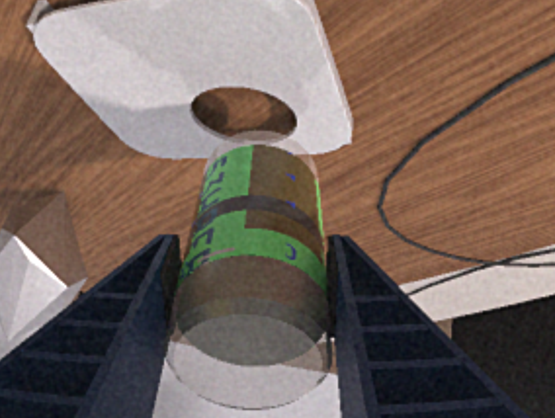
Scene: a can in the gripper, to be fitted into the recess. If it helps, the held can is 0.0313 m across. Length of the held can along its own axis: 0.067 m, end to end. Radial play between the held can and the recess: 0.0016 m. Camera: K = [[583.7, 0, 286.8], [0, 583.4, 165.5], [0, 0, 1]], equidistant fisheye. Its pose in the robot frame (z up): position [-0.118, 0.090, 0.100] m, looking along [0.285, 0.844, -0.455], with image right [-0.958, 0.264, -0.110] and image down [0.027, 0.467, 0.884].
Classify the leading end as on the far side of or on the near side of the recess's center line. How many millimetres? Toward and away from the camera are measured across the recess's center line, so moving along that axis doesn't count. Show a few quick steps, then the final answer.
Leading end at (260, 178), recess at (243, 117)
Gap along the axis ≈ 26.7 mm
Pushed straight in, it lands at (272, 97)
Its miss has a component of 24.4 px to the near side
Scale that way ≈ 1.73 px/mm
Offset = 24.4 / 1.73 = 14.1 mm
=> Near side, 14.1 mm

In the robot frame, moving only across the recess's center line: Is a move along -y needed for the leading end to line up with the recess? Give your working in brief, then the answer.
Move right ≈ -8.0 mm, along [-0.92, 0.39, 0.00]
Move to the far side ≈ 14.1 mm, along [0.39, 0.92, 0.00]
y: -8.0 × 0.39 + 14.1 × 0.92 = 9.9 mm
=> No

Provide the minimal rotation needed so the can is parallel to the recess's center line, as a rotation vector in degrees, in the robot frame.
[-30, 14, 0]

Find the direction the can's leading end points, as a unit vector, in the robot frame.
[0.23, 0.50, -0.83]

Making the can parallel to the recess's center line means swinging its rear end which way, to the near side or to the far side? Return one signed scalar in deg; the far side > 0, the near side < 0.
34

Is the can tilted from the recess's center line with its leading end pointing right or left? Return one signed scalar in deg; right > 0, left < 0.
-1
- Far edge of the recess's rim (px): (240, 143)
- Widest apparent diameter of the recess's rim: 108 px
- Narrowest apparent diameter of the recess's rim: 56 px
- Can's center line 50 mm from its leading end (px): (251, 303)
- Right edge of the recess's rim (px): (296, 126)
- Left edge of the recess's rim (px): (190, 109)
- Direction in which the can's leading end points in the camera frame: [0.00, -0.50, 0.87]
